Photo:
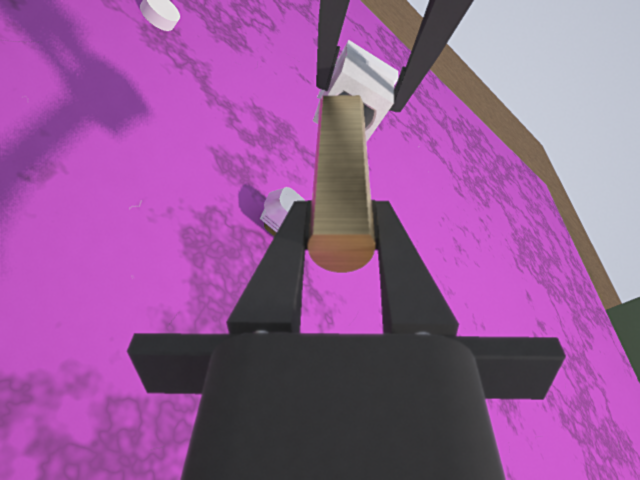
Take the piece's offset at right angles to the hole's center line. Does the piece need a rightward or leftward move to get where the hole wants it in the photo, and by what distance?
Rightward, 5.2 mm
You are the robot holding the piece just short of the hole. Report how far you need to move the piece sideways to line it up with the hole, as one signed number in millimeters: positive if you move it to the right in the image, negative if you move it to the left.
+5.2 mm
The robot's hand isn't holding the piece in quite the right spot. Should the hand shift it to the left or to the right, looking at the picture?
It should shift it to the right.
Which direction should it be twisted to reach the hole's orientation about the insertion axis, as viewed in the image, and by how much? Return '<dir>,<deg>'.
clockwise,30.6
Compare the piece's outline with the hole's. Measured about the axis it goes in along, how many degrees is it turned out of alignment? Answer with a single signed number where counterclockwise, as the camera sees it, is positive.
+30.6 degrees
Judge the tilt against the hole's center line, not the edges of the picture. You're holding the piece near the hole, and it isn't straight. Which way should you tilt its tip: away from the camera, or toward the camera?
away
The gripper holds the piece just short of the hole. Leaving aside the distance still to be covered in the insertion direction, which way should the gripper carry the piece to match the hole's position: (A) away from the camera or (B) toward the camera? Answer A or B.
A
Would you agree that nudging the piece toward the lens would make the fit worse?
Yes
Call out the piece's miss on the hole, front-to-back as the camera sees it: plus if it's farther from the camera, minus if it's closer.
-2.3 mm
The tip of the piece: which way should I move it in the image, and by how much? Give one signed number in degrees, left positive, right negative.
-5.8°
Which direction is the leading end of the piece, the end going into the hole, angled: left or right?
left
